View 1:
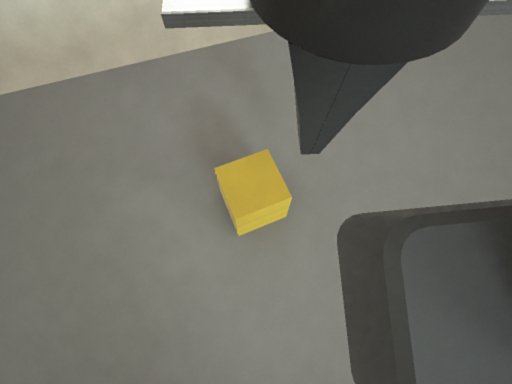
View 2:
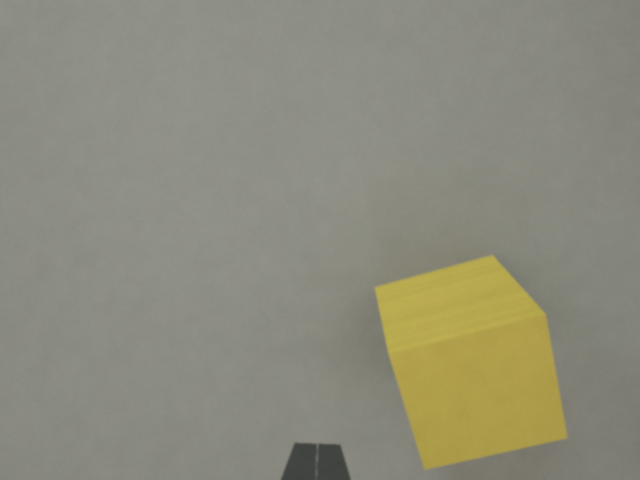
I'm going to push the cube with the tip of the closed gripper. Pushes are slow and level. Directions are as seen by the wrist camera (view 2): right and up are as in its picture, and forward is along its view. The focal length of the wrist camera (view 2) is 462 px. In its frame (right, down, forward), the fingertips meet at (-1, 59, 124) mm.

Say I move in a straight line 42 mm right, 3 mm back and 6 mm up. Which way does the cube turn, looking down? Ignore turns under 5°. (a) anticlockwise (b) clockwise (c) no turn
a

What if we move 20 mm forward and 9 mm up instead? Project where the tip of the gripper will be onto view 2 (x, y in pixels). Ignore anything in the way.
(317, 401)

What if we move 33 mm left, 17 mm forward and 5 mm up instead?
(208, 418)
